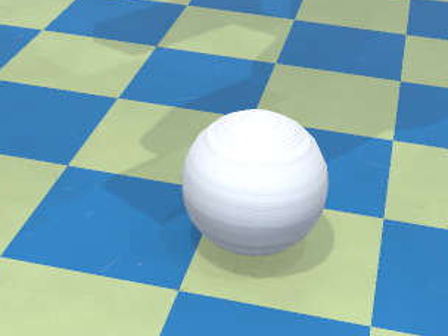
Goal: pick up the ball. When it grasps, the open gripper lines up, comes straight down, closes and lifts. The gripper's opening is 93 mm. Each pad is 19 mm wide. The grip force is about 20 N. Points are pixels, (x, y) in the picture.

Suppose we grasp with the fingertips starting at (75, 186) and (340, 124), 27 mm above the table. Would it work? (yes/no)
yes
